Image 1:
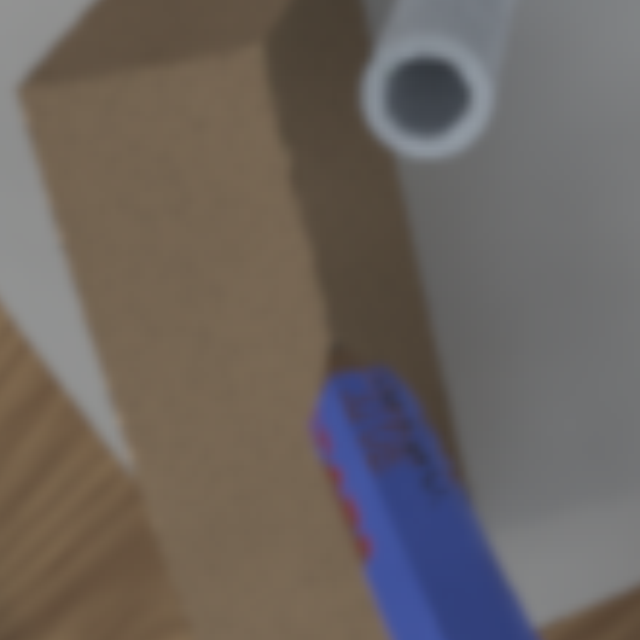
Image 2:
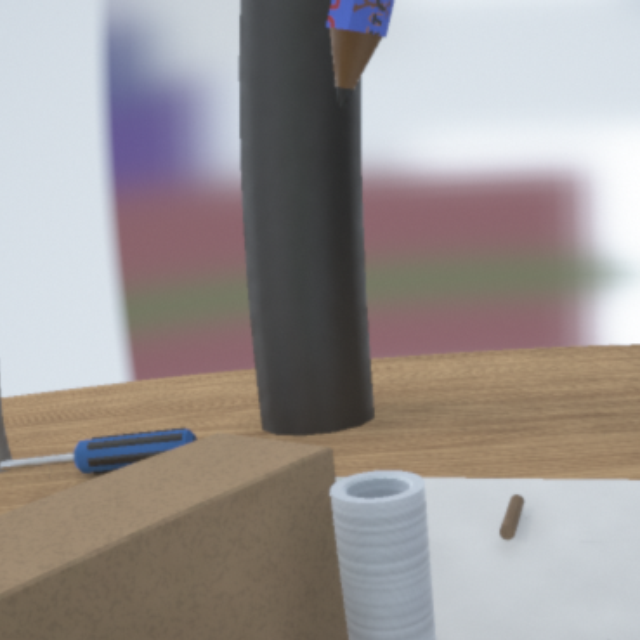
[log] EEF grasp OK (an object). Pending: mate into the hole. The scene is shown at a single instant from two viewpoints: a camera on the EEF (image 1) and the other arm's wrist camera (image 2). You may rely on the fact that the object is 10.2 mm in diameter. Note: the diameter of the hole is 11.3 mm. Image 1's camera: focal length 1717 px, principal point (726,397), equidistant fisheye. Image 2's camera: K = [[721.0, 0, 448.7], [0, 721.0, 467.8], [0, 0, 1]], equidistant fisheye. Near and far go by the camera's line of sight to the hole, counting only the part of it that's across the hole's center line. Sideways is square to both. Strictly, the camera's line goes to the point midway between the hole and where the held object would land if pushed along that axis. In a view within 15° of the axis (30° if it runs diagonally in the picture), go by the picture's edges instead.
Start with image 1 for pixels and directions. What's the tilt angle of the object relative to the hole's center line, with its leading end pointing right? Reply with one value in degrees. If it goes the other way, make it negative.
-19
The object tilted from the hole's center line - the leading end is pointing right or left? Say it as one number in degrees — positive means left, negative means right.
19
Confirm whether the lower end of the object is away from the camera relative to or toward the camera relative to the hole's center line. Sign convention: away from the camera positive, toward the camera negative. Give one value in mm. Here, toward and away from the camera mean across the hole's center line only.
0.8
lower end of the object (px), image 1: (334,347)
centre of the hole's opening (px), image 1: (426,97)
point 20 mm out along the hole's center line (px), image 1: (407,158)
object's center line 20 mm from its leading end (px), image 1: (381,455)
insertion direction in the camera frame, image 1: [-0.05, -0.51, 0.86]
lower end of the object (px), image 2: (341,106)
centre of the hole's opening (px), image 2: (377,485)
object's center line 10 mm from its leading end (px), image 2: (353,48)
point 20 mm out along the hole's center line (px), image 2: (367,373)
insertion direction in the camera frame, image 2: [0.05, 0.95, 0.31]
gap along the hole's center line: 65.3 mm
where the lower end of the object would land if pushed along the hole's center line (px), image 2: (369,484)
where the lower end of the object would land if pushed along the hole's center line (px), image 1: (413,99)
